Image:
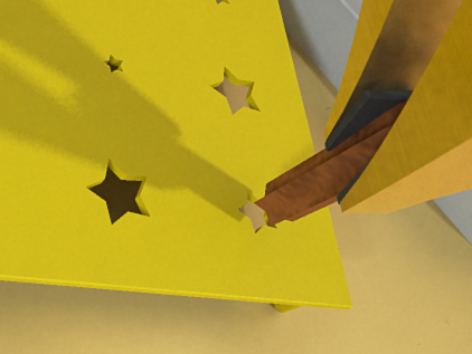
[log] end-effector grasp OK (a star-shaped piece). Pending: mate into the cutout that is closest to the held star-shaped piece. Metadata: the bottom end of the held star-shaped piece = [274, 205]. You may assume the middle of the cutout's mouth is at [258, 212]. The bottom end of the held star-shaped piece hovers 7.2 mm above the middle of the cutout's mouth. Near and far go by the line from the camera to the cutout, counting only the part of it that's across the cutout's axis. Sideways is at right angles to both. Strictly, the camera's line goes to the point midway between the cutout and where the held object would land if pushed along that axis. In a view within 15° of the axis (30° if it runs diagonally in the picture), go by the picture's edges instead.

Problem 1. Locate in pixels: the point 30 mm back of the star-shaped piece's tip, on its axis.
[351, 165]

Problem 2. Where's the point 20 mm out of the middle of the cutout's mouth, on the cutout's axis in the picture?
[306, 183]

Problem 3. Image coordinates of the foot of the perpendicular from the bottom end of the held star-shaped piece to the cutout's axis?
[274, 202]

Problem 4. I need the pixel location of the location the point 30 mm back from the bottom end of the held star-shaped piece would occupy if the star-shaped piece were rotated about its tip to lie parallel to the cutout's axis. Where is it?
[359, 156]

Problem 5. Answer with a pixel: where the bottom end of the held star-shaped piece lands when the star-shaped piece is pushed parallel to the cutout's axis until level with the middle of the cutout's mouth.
[258, 215]

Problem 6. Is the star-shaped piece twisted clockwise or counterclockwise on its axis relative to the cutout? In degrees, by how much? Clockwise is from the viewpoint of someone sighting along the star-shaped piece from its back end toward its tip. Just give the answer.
clockwise, 2°

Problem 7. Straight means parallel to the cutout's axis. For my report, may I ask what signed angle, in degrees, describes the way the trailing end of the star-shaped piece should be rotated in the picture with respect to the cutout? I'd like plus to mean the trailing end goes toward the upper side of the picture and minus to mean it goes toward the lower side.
+2°

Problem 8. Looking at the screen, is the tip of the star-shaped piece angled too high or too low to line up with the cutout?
Too high

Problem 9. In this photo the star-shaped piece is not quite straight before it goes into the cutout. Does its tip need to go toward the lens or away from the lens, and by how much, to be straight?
Toward the lens, 7°

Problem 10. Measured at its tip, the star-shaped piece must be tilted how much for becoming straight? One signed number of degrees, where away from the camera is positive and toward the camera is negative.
-7°

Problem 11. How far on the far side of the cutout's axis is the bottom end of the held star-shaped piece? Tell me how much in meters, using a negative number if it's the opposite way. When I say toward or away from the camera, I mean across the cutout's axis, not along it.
-0.0006

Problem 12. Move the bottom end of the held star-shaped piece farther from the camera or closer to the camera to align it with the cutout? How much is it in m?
farther, 0.0006 m
